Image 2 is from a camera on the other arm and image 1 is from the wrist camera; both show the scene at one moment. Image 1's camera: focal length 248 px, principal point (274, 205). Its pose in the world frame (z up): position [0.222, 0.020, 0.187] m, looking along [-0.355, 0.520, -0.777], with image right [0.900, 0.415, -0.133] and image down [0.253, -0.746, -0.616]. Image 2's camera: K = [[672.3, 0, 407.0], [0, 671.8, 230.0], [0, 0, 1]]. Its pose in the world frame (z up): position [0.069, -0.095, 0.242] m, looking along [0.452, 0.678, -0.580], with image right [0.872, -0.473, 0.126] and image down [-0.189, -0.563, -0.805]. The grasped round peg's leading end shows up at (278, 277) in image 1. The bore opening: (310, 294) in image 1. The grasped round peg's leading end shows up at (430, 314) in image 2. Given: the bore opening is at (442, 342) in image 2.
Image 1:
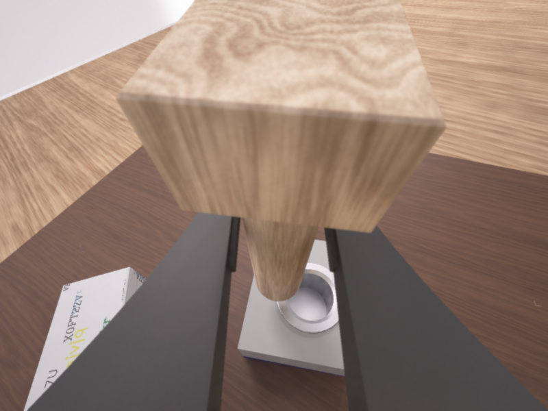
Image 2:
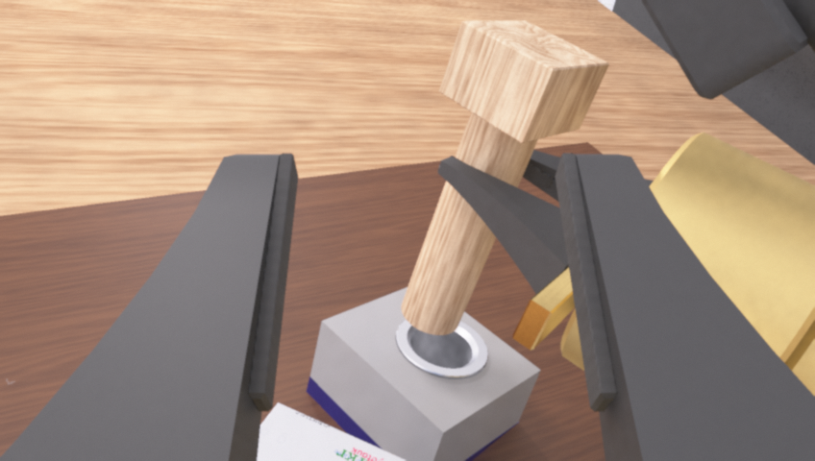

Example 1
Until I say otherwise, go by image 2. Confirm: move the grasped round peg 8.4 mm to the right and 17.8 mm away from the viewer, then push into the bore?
No. Tilt the grasped round peg's back end 4 degrees to the left, pivoting on its tip. Then make that move, and push it straight in.
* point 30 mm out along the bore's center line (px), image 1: (318, 275)
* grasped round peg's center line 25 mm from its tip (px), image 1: (279, 259)
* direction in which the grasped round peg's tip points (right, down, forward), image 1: [0.00, 0.55, 0.84]
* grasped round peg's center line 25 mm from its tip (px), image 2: (450, 263)
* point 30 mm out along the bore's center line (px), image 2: (461, 286)
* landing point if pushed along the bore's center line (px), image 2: (415, 362)
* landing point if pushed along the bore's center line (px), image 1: (277, 293)

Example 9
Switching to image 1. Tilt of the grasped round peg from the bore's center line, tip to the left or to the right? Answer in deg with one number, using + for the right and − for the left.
-1

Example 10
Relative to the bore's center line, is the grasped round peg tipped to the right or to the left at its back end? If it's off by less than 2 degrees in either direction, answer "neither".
neither
